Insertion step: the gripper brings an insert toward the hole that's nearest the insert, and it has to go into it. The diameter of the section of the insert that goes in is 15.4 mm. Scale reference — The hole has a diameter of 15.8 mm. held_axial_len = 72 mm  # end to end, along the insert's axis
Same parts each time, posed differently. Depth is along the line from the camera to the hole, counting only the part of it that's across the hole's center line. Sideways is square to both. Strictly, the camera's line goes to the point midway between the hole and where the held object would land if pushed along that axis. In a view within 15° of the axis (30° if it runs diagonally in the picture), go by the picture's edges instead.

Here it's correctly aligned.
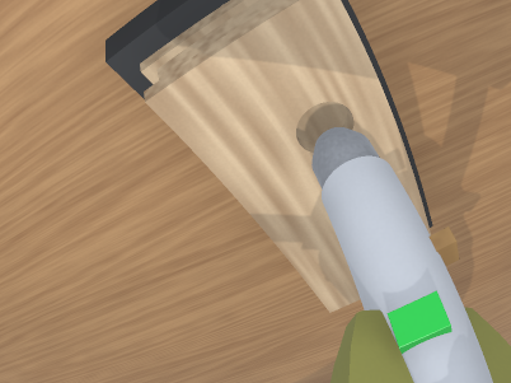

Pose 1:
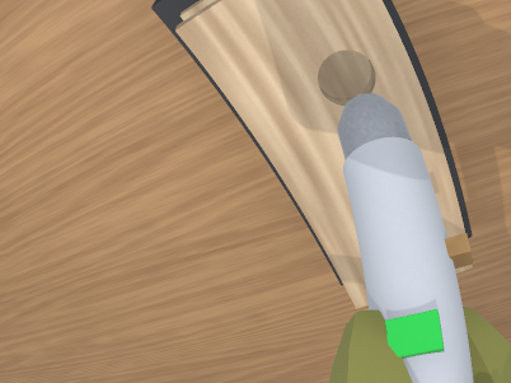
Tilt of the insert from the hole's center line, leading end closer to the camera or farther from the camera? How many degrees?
Closer, 21 degrees
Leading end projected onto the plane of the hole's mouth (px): [347, 78]
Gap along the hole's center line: 18.7 mm

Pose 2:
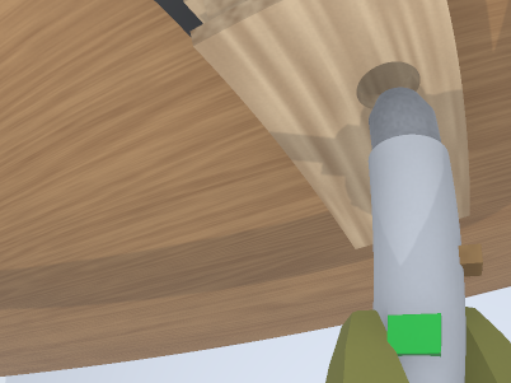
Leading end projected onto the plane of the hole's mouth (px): [393, 91]
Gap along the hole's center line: 3.5 mm

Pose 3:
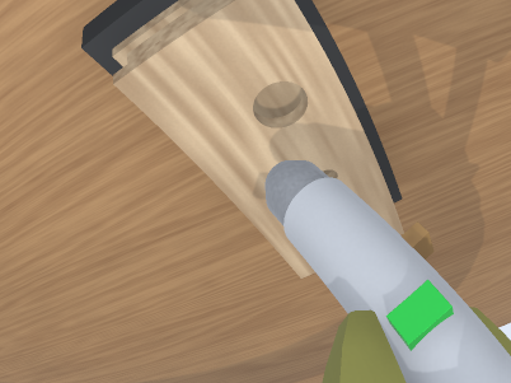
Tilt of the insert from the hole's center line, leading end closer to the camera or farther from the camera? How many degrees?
Farther, 7 degrees
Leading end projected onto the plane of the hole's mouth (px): [261, 119]
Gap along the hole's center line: 23.9 mm
